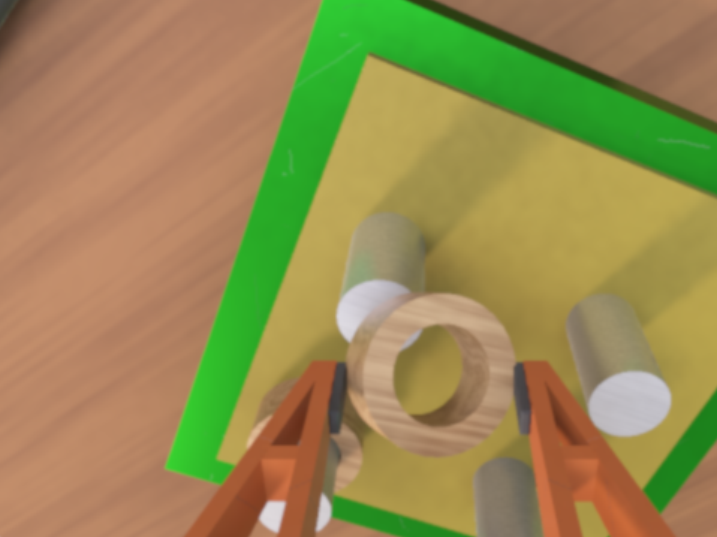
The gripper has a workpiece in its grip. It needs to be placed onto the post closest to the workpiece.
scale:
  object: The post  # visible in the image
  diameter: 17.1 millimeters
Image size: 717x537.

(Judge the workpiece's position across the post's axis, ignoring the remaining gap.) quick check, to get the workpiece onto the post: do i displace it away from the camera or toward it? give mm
toward the camera, 5 mm
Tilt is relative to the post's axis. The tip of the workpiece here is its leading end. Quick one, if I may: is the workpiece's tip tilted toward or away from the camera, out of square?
Away
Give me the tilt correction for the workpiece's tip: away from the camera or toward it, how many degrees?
Toward the camera, 30°
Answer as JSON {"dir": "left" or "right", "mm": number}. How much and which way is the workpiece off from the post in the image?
{"dir": "right", "mm": 8}
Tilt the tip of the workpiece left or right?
Right
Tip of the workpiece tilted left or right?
Left
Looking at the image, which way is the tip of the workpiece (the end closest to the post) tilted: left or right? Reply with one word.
left
